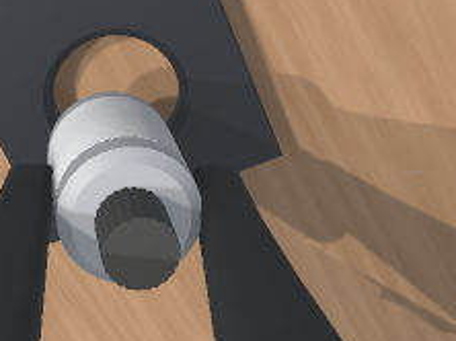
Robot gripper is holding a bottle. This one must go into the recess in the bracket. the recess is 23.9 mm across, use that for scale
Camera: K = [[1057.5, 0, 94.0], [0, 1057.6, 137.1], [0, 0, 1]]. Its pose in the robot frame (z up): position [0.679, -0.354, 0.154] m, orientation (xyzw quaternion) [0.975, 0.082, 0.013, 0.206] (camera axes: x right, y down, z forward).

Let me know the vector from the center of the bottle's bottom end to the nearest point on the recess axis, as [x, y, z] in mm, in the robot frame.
[0.6, 5.1, 0.0]
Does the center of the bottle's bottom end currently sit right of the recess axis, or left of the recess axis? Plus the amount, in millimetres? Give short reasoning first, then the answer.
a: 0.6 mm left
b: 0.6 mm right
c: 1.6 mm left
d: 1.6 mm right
Leading end at (108, 147), recess at (116, 99)
Gap along the axis ≈ 11.2 mm
Pushed straight in, it lands at (108, 123)
Its miss has a component of 8.3 px left
Scale that way ≈ 5.32 px/mm
Offset = 8.3 / 5.32 = 1.6 mm
Answer: c
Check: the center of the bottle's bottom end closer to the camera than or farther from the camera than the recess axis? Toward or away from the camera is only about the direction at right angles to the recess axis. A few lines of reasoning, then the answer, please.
Leading end at (108, 147), recess at (116, 99)
Gap along the axis ≈ 11.2 mm
Pushed straight in, it lands at (108, 123)
Its miss has a component of 23.9 px farther from the camera
Scale that way ≈ 4.92 px/mm
Offset = 23.9 / 4.92 = 4.9 mm
Answer: farther
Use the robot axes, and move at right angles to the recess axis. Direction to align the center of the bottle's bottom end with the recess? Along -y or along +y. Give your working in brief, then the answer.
Move right ≈ 1.6 mm, along [0.98, 0.19, 0.00]
Move farther from the camera ≈ -4.9 mm, along [0.19, -0.98, 0.00]
y: 1.6 × 0.19 + -4.9 × -0.98 = 5.1 mm
Answer: +y
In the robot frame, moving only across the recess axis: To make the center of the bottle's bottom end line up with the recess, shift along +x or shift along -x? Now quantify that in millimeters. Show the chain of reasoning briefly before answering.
Move right ≈ 1.6 mm, along [0.98, 0.19, 0.00]
Move farther from the camera ≈ -4.9 mm, along [0.19, -0.98, 0.00]
x: 1.6 × 0.98 + -4.9 × 0.19 = 0.6 mm
Answer: 0.6 mm +x
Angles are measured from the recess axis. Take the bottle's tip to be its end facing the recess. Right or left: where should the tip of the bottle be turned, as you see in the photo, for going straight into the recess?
right
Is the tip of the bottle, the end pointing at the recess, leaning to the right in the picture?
No
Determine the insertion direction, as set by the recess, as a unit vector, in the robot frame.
[0.00, 0.00, -1.00]
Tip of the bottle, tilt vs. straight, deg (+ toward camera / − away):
-6°
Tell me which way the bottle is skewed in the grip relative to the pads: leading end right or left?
left
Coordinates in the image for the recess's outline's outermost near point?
(115, 38)
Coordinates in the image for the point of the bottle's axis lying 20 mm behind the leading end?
(120, 186)
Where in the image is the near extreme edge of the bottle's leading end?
(107, 99)
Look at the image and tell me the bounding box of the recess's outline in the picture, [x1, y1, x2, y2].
[52, 38, 180, 157]
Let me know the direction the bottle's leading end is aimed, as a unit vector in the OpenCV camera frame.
[-0.08, -0.30, 0.95]
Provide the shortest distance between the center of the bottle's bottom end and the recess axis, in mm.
5.1
